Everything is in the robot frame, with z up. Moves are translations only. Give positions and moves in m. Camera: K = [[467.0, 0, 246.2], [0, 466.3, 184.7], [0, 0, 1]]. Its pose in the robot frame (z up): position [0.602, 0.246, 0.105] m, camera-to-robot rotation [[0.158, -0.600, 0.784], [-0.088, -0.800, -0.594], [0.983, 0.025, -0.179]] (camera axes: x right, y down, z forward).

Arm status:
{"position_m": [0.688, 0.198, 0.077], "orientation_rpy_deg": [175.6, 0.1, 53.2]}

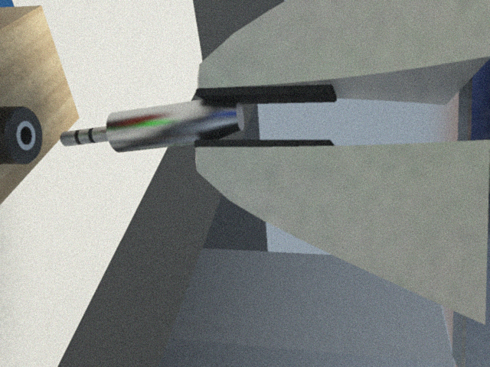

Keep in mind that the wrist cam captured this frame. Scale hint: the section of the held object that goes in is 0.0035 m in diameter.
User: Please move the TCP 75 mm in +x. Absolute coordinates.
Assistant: [0.763, 0.198, 0.077]
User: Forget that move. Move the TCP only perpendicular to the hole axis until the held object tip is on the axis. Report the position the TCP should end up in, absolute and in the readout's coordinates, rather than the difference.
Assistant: [0.682, 0.203, 0.077]
